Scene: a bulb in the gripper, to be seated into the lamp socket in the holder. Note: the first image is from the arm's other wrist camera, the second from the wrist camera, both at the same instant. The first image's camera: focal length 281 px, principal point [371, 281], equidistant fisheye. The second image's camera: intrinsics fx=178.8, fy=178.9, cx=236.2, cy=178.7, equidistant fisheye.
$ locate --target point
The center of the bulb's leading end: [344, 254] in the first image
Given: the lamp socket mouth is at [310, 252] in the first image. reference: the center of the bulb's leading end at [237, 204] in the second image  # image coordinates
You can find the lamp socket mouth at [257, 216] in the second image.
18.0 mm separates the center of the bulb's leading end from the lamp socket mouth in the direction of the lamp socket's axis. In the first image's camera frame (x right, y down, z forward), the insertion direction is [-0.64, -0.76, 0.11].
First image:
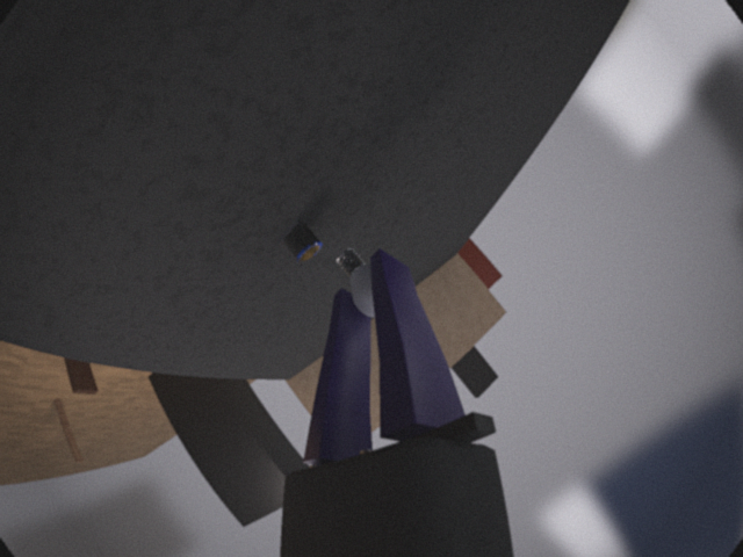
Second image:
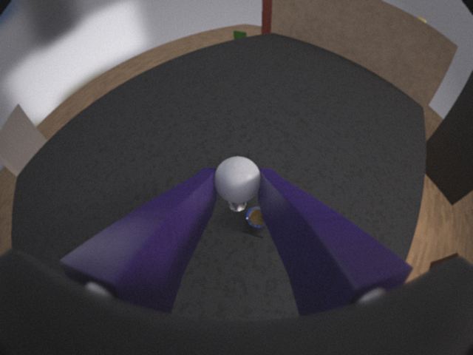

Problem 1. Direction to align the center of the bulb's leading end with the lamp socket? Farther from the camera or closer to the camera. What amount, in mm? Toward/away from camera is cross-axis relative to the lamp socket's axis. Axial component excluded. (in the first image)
farther, 8 mm
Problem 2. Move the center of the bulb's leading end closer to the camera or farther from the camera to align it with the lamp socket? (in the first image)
farther
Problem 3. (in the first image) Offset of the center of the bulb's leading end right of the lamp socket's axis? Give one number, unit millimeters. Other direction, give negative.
16
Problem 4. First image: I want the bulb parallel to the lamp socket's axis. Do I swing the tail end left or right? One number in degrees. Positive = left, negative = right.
0.2
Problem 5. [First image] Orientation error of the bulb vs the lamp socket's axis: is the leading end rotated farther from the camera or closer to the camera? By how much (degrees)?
farther, 0.3°
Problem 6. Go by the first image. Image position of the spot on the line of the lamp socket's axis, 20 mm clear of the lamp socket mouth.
[328, 275]
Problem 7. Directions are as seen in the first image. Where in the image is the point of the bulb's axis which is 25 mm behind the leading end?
[369, 284]
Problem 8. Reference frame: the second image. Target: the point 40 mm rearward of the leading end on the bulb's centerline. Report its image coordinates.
[237, 171]
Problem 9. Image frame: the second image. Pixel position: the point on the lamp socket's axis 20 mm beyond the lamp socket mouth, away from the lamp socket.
[260, 205]
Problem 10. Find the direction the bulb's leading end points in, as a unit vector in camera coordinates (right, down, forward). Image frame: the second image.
[0.00, 0.61, 0.79]
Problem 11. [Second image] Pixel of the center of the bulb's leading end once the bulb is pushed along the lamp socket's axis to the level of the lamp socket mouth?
[237, 214]
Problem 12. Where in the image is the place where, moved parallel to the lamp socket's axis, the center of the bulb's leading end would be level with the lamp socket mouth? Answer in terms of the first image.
[326, 233]
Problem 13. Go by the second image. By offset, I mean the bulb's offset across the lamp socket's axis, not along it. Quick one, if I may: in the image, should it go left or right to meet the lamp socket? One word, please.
right
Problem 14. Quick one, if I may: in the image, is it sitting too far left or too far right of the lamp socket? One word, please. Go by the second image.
left
